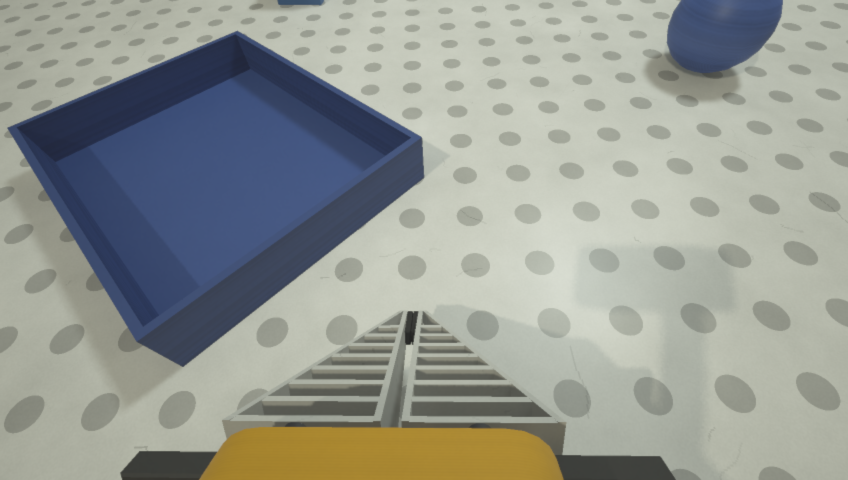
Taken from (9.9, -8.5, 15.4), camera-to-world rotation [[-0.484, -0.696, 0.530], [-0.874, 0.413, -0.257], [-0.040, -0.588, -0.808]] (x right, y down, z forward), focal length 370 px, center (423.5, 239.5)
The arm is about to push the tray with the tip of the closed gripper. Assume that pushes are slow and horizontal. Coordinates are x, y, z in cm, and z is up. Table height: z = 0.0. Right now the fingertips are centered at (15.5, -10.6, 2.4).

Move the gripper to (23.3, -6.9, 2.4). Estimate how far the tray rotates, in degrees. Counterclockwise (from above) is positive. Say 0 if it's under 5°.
0
